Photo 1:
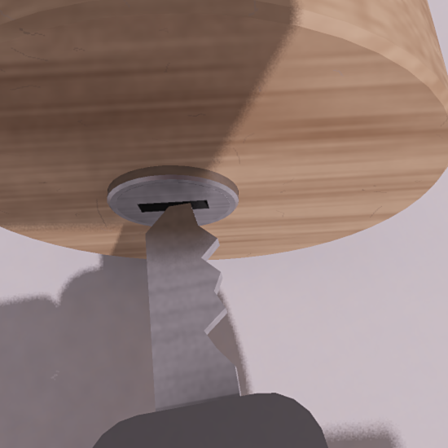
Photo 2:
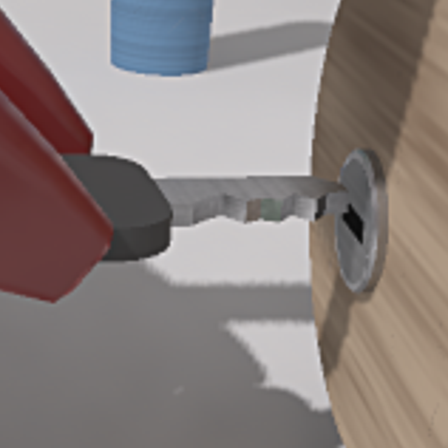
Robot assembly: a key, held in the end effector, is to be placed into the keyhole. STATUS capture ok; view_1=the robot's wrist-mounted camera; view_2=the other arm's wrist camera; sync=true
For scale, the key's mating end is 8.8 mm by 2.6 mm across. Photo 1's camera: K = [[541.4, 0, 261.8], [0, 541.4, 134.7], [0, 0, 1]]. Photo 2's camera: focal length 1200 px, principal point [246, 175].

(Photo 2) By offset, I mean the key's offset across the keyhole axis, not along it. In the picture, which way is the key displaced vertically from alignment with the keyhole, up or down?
Up

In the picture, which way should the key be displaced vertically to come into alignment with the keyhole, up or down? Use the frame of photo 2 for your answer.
Down

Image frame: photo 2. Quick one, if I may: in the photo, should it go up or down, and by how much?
Down, 2.7 mm

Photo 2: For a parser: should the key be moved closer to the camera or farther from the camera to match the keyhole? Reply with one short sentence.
It should be moved farther from the camera.

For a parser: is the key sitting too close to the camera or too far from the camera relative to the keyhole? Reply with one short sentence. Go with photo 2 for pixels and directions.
It is too close to the camera.

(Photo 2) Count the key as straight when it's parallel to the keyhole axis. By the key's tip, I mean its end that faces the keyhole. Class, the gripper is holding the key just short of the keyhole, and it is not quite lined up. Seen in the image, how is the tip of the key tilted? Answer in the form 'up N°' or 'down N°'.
up 2.1°

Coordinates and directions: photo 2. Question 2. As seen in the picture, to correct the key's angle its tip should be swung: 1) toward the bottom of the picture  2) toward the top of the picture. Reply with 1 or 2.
1

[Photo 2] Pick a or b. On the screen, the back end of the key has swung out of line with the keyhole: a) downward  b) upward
a

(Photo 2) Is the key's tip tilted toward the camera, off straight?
No.

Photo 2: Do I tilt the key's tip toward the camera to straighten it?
Yes.
